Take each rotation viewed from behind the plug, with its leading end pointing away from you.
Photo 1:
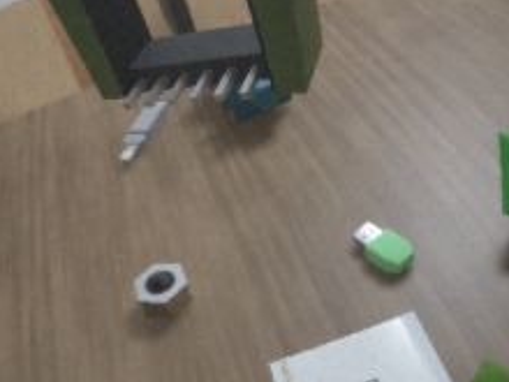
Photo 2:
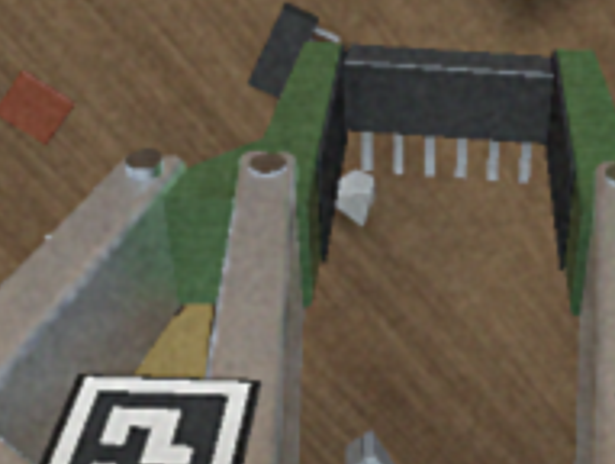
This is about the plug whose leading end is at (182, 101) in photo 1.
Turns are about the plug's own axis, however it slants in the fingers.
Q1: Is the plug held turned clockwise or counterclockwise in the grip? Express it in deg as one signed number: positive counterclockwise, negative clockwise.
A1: -4

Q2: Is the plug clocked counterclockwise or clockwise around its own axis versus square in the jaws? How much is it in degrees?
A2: clockwise, 4°
